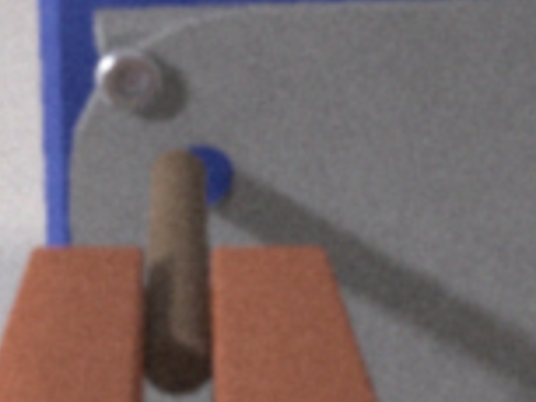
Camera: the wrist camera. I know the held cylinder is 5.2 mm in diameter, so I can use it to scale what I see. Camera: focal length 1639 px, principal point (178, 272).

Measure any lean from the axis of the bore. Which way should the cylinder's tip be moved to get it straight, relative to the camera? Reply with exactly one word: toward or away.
toward

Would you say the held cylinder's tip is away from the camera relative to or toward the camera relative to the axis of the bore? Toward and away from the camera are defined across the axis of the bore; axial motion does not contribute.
toward

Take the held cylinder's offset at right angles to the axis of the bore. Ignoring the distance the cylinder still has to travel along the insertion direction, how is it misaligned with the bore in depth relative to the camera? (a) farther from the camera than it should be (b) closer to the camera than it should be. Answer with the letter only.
b

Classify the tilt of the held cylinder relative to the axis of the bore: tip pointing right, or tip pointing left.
right

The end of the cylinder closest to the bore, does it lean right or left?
It leans right.

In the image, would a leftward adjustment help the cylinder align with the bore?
No

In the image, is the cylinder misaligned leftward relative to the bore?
Yes
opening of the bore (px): (200, 180)
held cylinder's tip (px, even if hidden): (178, 173)
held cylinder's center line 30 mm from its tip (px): (178, 312)
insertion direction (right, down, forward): [-0.13, -0.41, 0.90]
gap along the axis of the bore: 2.1 mm
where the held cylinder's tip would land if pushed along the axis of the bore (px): (175, 165)
